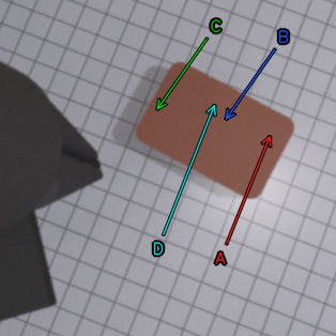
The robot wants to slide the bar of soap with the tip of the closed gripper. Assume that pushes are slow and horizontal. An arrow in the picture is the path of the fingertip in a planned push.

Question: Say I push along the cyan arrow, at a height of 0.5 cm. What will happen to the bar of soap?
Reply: It slides, and turns clockwise by about 45° (seen from above).
